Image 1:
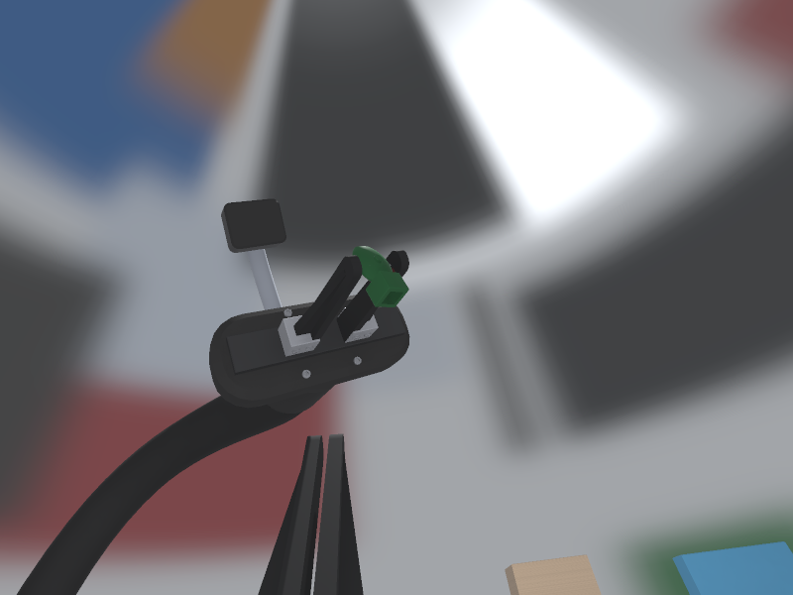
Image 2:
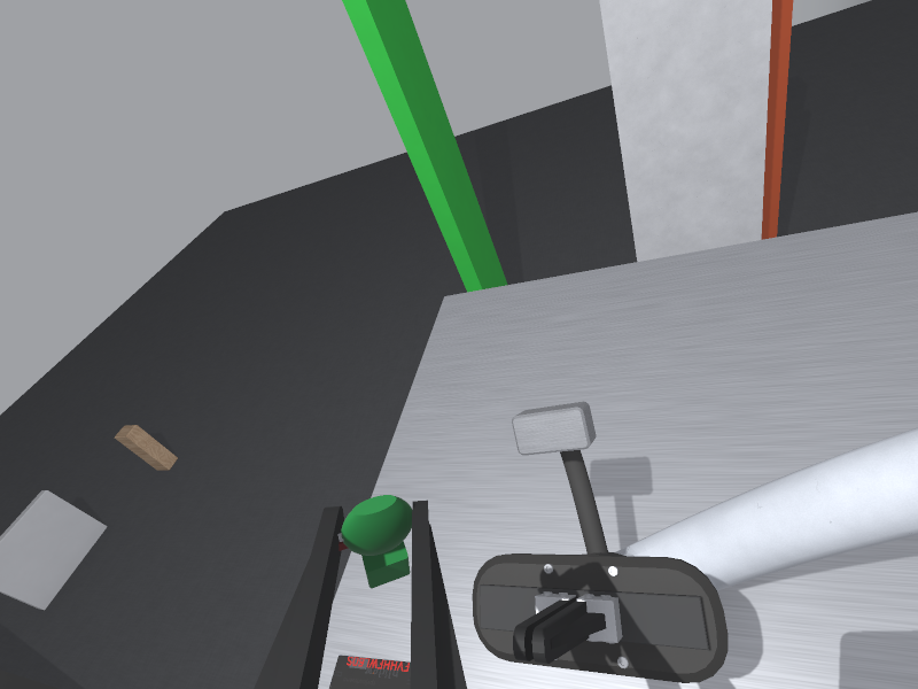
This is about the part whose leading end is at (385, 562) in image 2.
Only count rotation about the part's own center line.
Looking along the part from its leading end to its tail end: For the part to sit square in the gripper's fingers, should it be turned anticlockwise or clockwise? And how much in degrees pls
17° anticlockwise
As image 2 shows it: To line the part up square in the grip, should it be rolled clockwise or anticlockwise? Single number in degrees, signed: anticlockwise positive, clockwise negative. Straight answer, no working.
-17
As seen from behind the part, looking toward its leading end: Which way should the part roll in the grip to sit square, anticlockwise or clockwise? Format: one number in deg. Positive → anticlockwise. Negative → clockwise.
-17
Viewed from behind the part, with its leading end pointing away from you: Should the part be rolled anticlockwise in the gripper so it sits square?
No
